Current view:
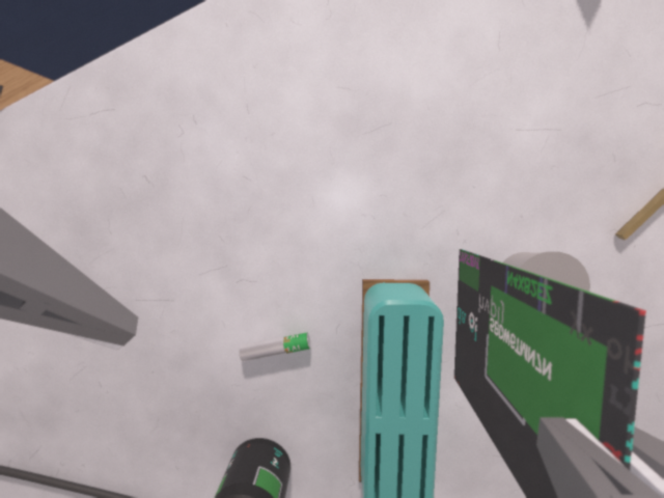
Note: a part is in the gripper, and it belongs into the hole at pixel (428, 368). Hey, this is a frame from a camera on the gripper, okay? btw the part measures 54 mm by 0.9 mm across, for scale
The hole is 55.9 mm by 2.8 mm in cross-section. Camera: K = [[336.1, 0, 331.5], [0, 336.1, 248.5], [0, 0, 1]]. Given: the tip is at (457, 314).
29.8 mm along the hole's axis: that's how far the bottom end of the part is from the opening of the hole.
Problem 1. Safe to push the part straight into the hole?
Not yet. Swing the part's tail end 2° down in the image, pivoting on its tip. Move the part 2.6 mm left and 39.5 mm down in the image. Then slide it straight in.

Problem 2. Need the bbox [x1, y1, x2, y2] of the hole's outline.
[423, 316, 434, 418]

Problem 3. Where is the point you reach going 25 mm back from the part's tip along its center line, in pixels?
(480, 336)

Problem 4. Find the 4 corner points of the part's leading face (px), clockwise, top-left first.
(458, 252), (461, 252), (456, 374), (453, 374)

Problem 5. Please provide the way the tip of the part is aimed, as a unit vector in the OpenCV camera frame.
[0.07, -0.11, 0.99]

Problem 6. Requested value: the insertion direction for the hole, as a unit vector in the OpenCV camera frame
[0.04, -0.15, 0.99]

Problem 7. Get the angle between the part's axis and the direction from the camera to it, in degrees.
23

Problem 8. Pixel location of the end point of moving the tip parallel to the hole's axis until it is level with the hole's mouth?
(437, 294)

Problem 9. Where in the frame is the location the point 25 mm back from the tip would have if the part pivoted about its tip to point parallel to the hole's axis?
(482, 339)

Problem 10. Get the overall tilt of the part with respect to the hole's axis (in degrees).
3
